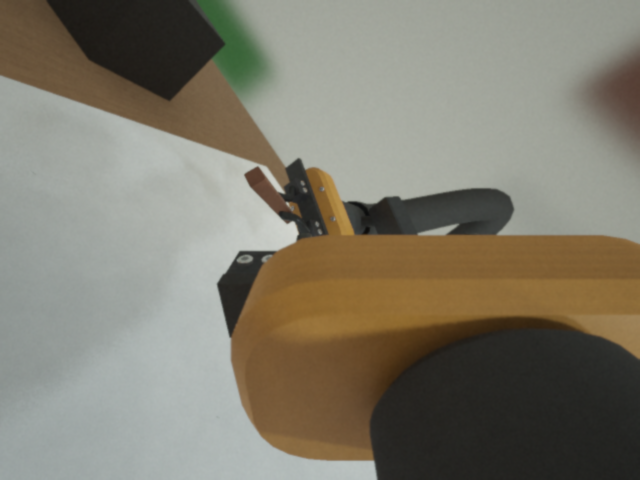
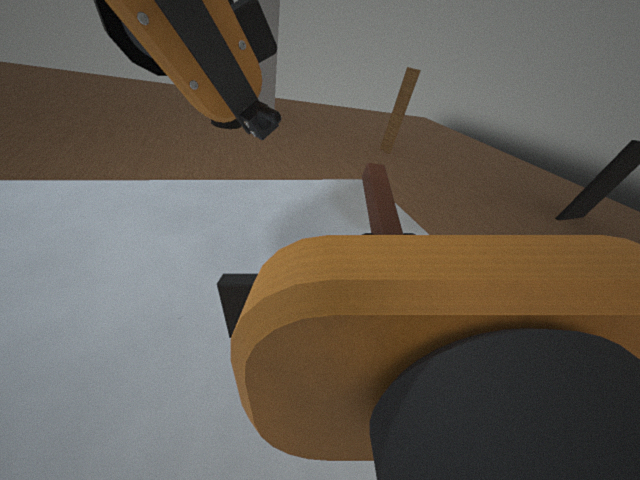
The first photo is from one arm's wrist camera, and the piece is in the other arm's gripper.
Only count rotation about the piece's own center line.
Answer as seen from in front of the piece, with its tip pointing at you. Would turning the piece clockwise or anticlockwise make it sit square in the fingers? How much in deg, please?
Clockwise, 9°

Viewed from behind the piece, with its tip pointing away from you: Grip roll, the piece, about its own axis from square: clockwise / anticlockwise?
Clockwise

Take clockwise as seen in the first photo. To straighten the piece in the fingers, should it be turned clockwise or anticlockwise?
Clockwise
